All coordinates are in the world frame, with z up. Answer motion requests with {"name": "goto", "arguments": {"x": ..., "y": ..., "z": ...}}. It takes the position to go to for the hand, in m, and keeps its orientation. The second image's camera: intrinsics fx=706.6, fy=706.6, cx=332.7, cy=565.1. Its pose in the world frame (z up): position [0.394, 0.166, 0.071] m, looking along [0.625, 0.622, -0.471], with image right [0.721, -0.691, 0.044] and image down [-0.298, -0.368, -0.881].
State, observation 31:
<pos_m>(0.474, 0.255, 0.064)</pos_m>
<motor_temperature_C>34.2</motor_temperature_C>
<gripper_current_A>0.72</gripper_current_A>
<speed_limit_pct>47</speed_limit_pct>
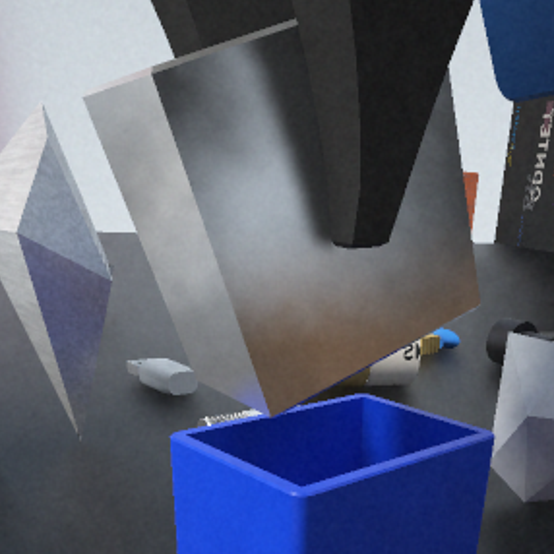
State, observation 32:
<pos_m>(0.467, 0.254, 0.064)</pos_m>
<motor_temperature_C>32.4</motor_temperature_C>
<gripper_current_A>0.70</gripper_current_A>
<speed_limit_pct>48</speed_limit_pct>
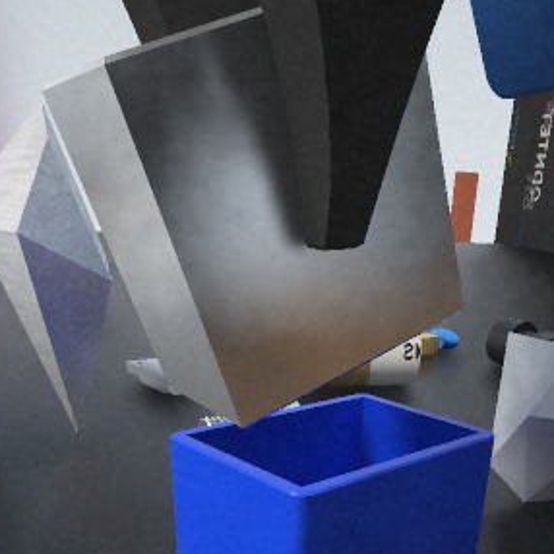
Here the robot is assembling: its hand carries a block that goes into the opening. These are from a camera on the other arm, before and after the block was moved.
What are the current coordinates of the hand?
(0.467, 0.254, 0.064)
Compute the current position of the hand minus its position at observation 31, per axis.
(-0.007, -0.001, 0.000)
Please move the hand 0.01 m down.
{"name": "goto", "arguments": {"x": 0.467, "y": 0.254, "z": 0.054}}
